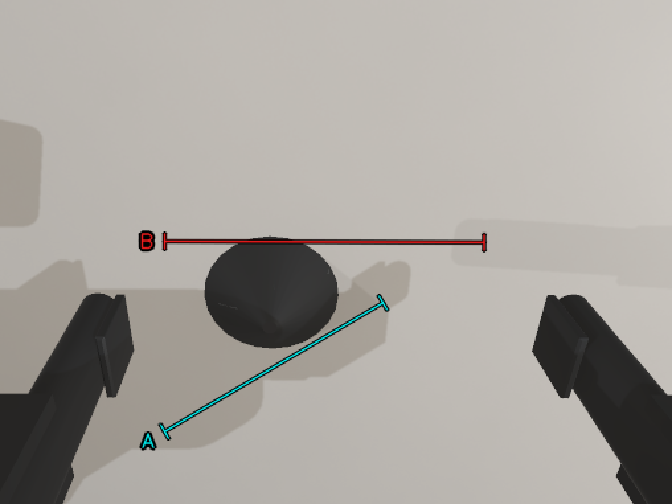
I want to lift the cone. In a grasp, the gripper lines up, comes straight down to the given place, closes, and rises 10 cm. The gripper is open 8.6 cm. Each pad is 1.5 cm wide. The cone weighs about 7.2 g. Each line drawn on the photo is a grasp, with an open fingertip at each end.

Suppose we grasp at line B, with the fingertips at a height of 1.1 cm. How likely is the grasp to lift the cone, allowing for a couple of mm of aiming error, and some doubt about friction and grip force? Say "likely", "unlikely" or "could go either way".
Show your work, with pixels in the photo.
Open fingertips: (164, 241) and (484, 242)
Way in: clear.
Between the pads: nothing. They close 0.9 cm short of it.
Answer: unlikely
